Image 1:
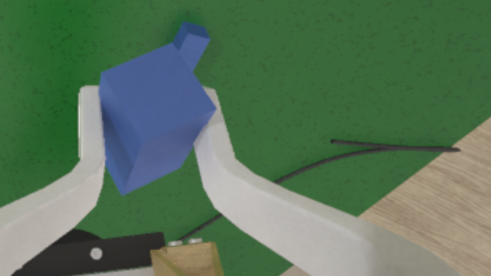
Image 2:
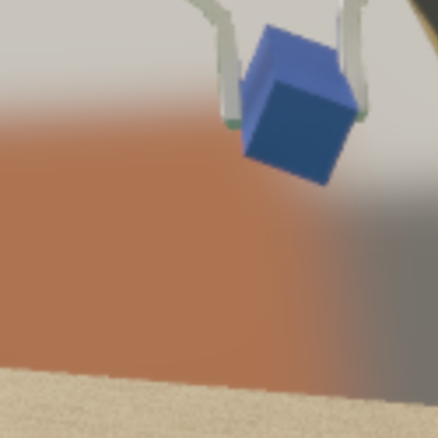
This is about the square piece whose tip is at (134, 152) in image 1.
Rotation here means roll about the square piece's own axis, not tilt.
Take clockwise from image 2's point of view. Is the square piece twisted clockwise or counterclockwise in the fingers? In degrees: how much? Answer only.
26 deg clockwise

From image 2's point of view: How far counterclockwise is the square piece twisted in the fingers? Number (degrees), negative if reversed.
-26

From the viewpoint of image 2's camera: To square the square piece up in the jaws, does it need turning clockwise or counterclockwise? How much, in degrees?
26 deg counterclockwise
